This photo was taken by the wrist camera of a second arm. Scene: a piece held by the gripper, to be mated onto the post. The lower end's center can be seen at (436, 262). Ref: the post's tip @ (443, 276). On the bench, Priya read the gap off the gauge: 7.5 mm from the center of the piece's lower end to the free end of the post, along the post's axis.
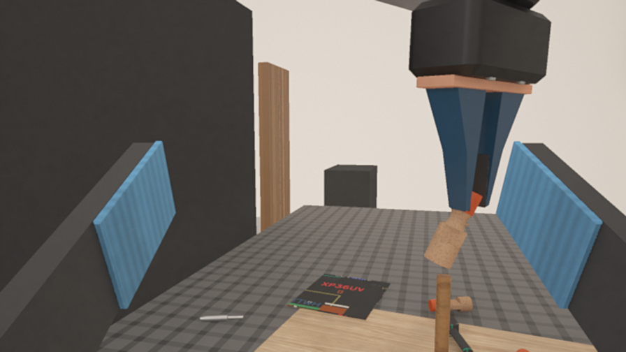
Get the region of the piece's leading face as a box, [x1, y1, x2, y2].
[423, 255, 449, 269]
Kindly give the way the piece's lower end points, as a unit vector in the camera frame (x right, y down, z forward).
[-0.43, 0.90, 0.05]
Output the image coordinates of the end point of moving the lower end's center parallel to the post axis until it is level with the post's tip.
(436, 273)
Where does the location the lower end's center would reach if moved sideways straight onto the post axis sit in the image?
(444, 264)
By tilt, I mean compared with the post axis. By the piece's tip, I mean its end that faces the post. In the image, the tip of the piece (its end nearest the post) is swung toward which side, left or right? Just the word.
left
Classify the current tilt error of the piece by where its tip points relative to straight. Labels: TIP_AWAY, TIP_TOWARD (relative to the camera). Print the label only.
TIP_TOWARD
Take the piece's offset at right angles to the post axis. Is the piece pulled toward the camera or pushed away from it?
pushed
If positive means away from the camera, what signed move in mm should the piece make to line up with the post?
-3.0 mm
